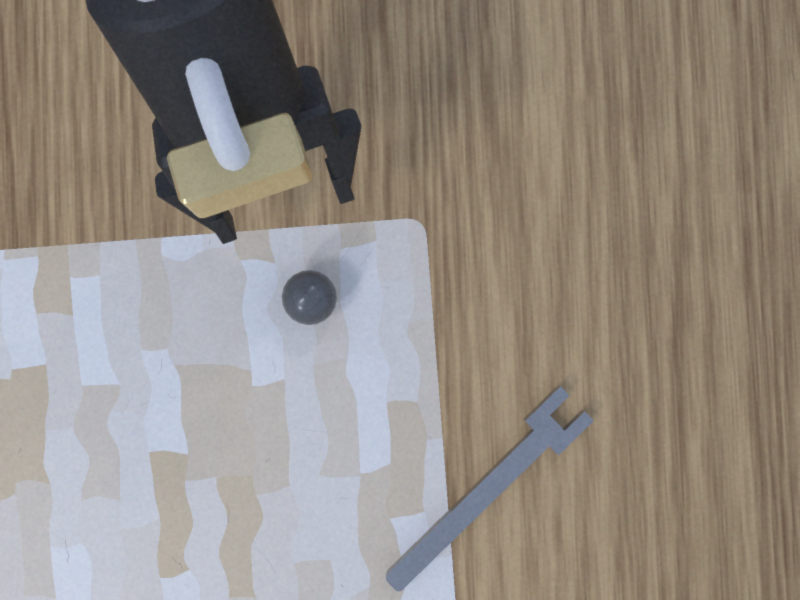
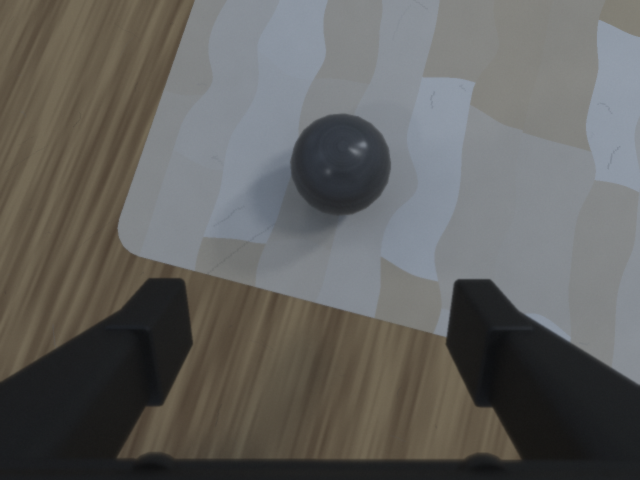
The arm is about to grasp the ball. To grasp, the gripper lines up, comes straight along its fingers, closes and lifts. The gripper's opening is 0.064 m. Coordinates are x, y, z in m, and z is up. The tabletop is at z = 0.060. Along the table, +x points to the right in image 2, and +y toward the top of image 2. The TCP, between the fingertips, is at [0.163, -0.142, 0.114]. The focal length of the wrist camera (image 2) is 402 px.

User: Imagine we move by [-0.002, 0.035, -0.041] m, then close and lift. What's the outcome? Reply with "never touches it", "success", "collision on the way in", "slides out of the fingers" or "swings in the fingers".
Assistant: slides out of the fingers

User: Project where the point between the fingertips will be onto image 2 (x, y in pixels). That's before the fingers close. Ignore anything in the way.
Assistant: [312, 212]

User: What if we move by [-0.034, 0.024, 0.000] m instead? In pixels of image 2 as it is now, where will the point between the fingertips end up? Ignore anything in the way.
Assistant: [186, 218]
